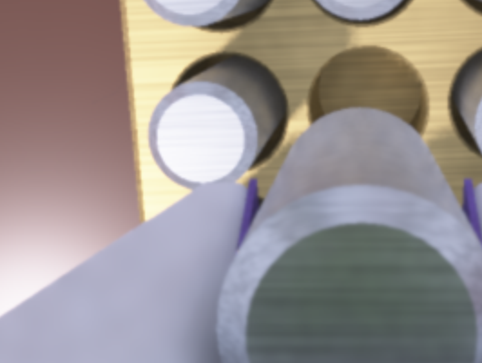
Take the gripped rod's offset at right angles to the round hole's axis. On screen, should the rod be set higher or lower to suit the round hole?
lower
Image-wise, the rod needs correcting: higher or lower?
Lower
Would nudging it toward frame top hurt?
Yes
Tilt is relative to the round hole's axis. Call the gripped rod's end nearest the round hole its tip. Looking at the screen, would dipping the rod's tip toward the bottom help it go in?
No
